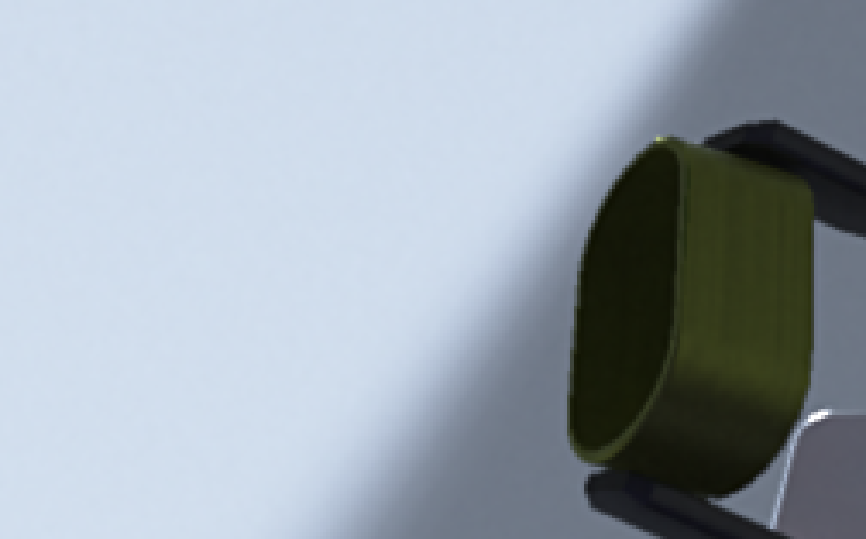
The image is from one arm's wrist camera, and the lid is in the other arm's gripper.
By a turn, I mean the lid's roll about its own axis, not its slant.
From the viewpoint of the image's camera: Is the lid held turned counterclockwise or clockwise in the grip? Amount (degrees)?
counterclockwise, 19°

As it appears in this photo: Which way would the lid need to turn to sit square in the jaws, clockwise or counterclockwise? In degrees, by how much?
clockwise, 19°
